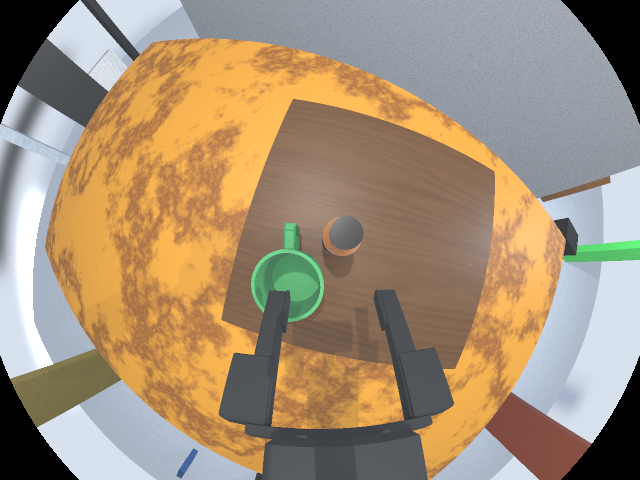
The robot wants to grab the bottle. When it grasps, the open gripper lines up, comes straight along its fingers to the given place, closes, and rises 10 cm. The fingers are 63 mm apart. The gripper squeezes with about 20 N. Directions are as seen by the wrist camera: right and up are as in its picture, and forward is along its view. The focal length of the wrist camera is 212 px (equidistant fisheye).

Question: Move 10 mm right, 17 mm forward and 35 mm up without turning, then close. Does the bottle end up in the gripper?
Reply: No.
